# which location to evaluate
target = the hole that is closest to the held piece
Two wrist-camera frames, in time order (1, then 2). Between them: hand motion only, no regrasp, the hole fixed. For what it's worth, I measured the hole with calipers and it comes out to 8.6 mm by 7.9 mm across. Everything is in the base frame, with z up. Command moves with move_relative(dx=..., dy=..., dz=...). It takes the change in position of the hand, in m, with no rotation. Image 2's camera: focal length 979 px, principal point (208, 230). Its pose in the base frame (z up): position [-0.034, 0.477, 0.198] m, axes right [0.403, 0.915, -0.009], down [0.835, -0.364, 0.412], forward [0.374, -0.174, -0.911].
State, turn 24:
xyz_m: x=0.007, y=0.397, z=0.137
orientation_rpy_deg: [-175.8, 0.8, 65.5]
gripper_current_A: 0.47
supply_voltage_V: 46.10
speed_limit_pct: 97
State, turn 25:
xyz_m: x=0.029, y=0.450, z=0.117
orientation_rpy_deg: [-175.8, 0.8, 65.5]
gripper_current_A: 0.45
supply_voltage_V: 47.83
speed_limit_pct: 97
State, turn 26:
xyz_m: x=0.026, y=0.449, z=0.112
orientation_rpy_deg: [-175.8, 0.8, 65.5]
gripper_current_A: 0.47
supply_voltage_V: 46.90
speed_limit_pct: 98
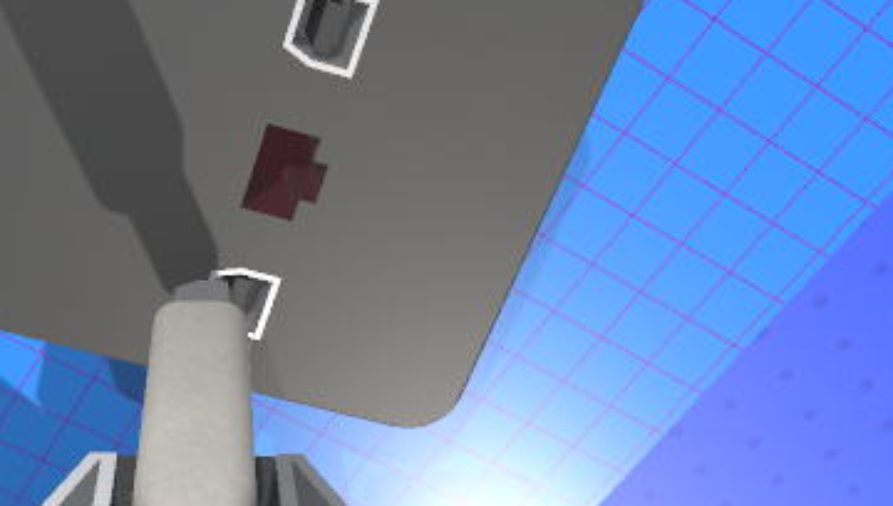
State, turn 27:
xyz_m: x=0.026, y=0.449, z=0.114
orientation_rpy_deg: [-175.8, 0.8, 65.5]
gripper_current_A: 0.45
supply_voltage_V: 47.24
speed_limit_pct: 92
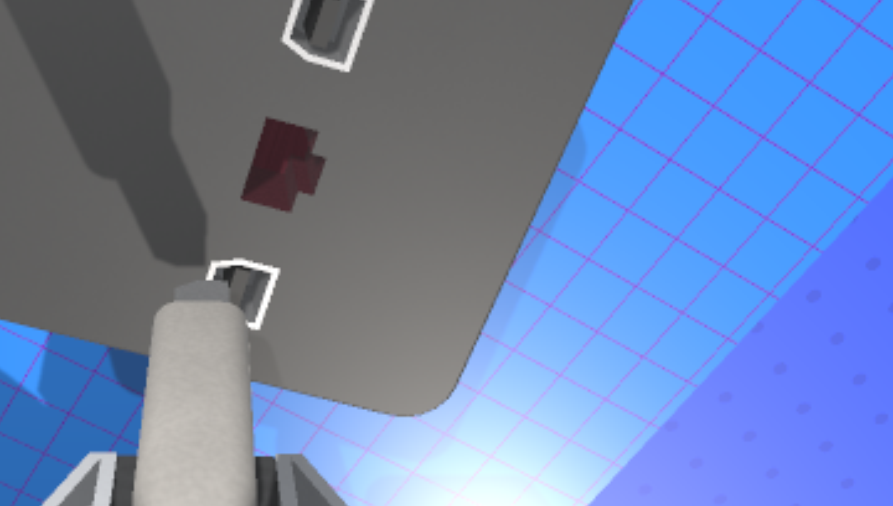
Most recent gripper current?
0.45 A
